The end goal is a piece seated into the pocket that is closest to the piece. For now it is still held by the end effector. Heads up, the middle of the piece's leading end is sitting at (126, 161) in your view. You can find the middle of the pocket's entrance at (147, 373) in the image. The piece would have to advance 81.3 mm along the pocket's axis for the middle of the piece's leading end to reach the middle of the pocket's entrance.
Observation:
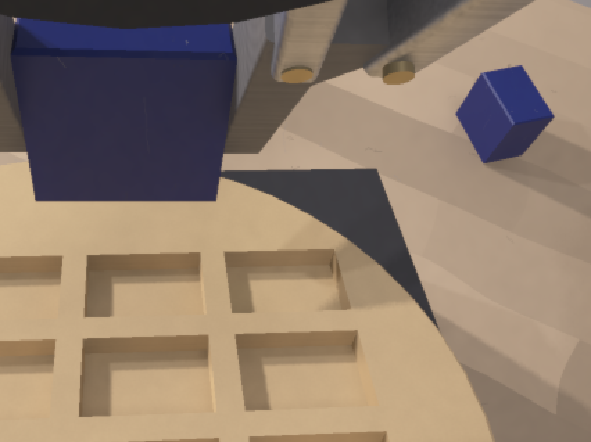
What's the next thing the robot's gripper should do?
Swing the piece's rear end 5° farther from the camera, pivoting on its leading end. Move the piece 3.3 mm right and 4.2 mm closer to the camera. Then guide it straight in.
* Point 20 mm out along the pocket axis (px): (146, 336)
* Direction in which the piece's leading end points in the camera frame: [-0.06, 0.59, 0.81]
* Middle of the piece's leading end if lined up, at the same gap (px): (141, 173)
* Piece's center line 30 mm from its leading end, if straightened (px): (120, 38)
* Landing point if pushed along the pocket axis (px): (136, 363)
